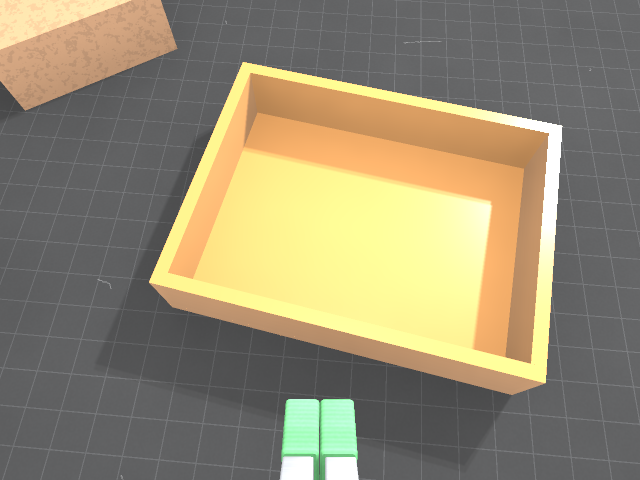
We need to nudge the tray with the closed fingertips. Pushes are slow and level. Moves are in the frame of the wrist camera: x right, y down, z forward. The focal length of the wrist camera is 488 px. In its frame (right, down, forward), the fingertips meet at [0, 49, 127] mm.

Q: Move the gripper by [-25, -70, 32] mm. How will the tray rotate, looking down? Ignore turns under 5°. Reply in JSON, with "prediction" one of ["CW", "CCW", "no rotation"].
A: {"prediction": "CW"}
